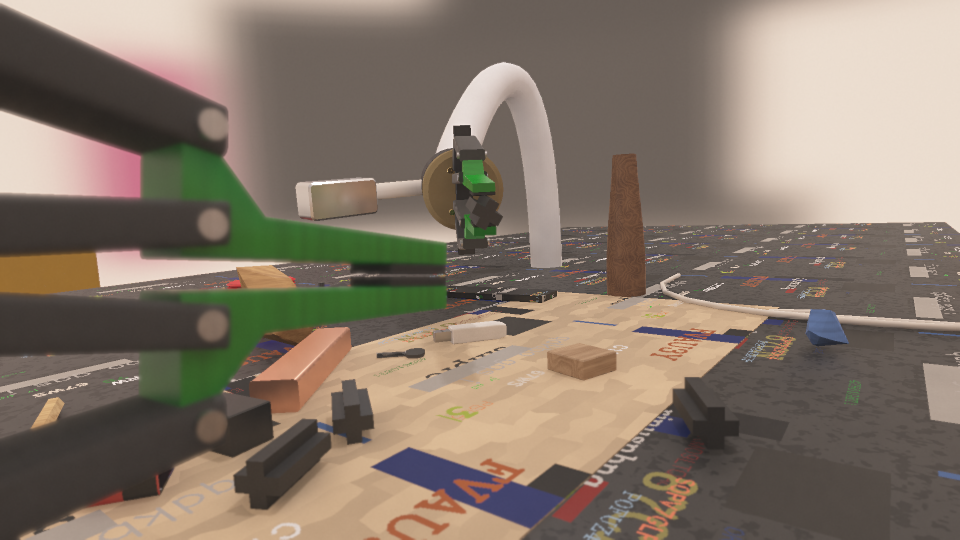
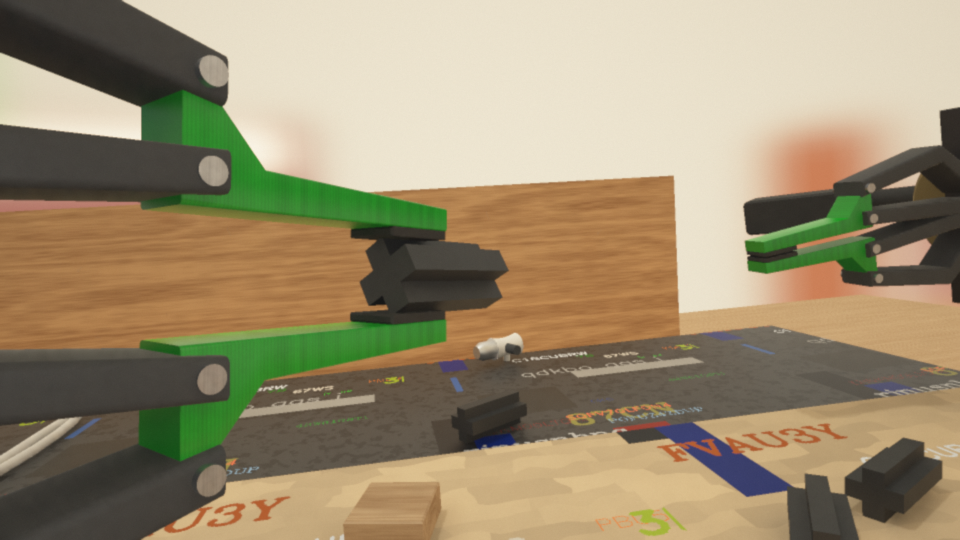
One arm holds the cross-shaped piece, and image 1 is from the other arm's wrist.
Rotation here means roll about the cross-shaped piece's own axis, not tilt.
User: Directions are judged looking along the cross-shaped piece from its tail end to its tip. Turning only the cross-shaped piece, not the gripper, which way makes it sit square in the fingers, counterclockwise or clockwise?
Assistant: Clockwise

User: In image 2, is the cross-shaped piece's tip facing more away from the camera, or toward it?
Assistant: Away

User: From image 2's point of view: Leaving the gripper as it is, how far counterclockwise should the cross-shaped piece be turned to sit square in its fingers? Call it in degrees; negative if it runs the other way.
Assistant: -29.7
